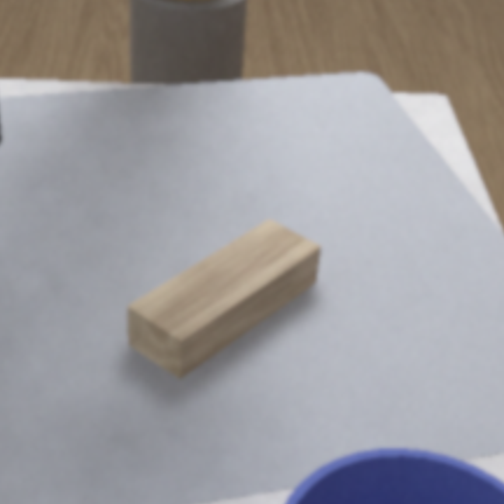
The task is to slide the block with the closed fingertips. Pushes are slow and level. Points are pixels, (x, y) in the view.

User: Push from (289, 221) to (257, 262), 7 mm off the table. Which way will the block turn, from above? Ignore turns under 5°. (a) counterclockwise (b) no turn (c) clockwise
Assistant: b
